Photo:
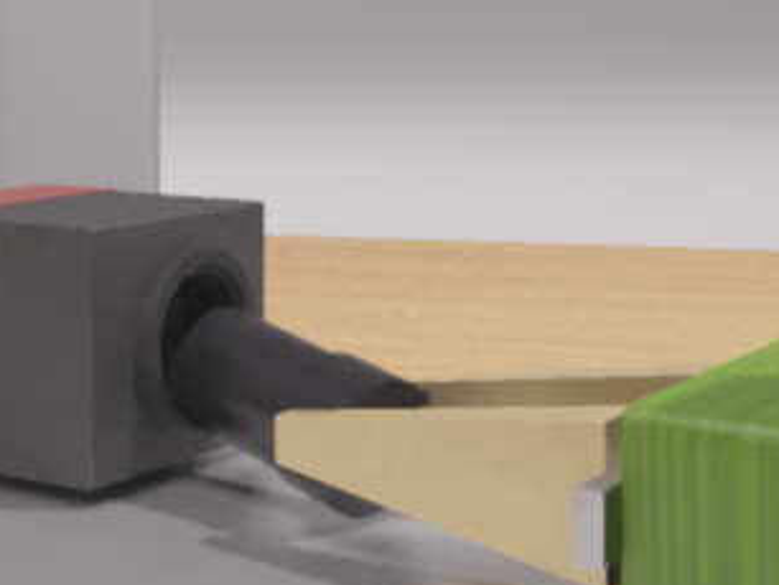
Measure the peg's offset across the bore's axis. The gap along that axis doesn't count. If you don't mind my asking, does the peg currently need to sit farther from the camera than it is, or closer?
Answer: farther
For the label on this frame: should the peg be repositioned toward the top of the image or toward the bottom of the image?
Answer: Top
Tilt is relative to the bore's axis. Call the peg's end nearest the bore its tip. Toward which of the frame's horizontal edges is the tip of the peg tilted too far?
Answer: Toward the top edge
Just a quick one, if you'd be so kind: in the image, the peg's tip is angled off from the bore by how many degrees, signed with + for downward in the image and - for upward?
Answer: -14°
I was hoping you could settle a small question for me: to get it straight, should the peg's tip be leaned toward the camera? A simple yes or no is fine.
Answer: Yes
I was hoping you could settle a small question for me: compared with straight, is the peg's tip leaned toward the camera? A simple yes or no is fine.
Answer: No
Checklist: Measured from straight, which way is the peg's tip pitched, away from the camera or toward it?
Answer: The tip is pitched 9° away from the camera.
